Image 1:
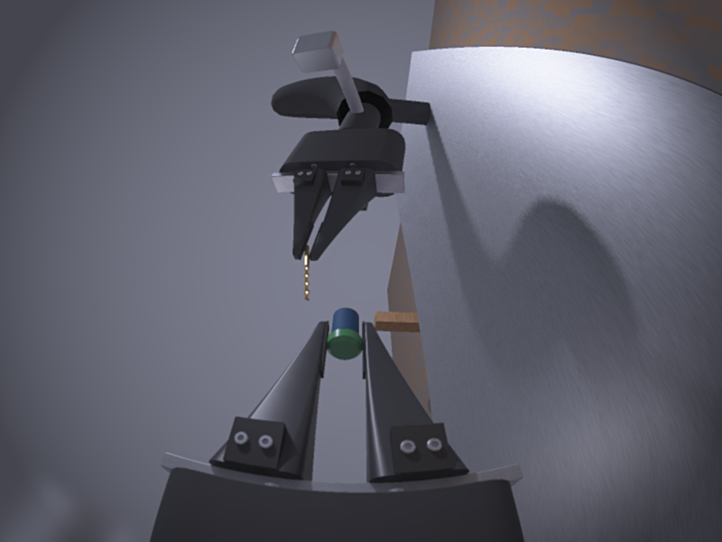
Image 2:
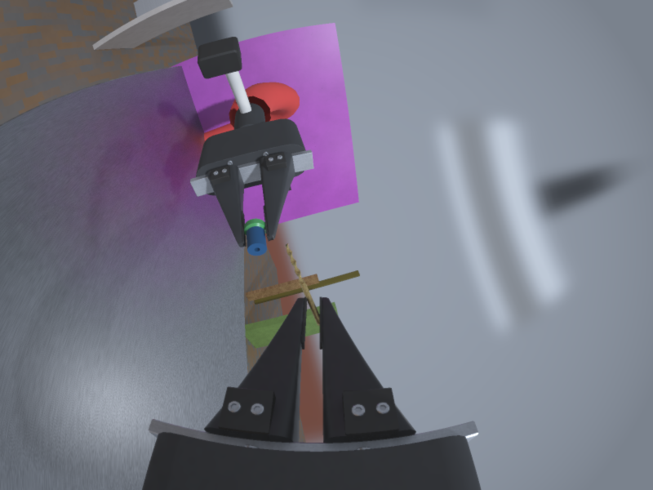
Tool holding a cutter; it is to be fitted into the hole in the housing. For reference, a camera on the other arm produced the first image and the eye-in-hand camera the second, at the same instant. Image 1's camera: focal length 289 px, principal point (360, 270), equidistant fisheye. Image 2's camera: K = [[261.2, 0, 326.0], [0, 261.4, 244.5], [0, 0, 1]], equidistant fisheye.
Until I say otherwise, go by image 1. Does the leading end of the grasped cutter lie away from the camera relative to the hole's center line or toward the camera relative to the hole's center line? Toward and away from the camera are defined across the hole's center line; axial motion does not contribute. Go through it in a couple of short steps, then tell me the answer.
Image 1: leading end at (307, 299), hole at (346, 317)
Image 2: leading end at (286, 245), hole at (257, 249)
Let g be the gap along the axis, d the offset away from image 1's camera, and s the offset to the right in image 1
s ≈ -22.1 mm
In image 1 it looks 8.5 mm out along the axis: 0.65 g - 0.76 d - 0.08 s = 8.5
In image 2 it looks -1.1 mm out along the axis: 0.78 g + 0.58 d + 0.23 s = -1.1
Solving: g = 7.1 mm, d = -2.7 mm
Final answer: toward

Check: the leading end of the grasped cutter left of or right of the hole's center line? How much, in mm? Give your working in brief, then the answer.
Leading end at (307, 299), hole at (346, 317)
Gap along the axis ≈ 7.0 mm
Pushed straight in, it lands at (305, 307)
Its miss has a component of 42.2 px left
Scale that way ≈ 1.91 px/mm
Offset = 42.2 / 1.91 = 22.1 mm
Final answer: 22.1 mm left

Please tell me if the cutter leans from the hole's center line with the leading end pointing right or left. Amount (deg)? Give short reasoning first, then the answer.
Leading end at (307, 299)
50 mm back along its center line: (307, 253)
If it were straight, that would be at (318, 255)
The difference has a component of 11.4 px left
At about 1.45 px/mm, that's 11.4 / 1.45 = 7.9 mm
Its rear end leans asin(7.9 / 50) = 9° that way, so its leading end points right
Final answer: 9° right
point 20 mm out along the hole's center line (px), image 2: (259, 273)
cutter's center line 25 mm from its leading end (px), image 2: (298, 274)
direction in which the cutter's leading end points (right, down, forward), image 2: [-0.38, -0.70, 0.60]
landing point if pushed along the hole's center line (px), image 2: (285, 237)
